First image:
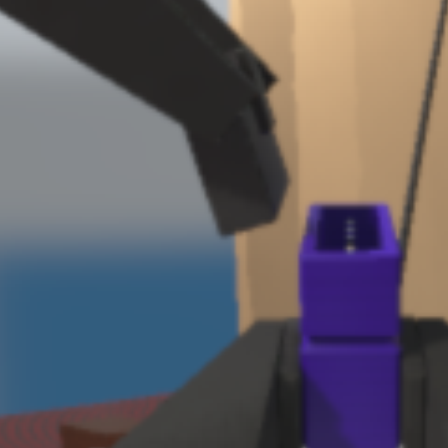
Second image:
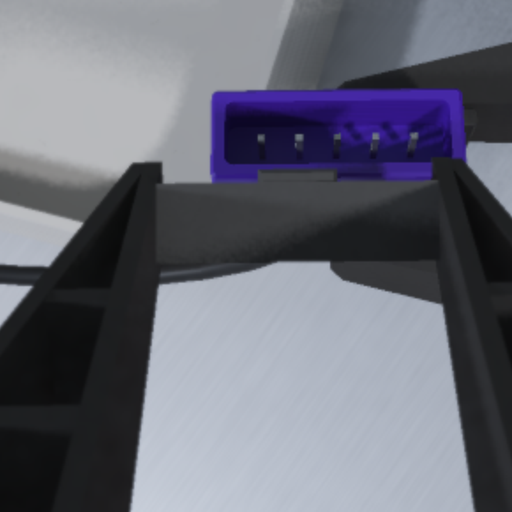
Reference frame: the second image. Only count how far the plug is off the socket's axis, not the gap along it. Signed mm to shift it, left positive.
-4.2 mm

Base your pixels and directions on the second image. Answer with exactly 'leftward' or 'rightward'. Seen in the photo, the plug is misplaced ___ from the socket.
leftward

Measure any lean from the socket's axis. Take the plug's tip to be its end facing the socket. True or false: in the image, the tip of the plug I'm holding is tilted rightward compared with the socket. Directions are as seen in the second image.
False

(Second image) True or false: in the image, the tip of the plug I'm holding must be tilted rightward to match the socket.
True

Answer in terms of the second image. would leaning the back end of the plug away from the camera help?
yes

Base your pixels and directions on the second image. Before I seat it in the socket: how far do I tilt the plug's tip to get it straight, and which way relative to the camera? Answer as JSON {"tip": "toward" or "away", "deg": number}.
{"tip": "toward", "deg": 17}

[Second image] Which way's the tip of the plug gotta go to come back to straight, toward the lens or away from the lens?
Toward

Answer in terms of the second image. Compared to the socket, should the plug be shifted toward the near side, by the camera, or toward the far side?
Toward the far side, 11.0 mm.
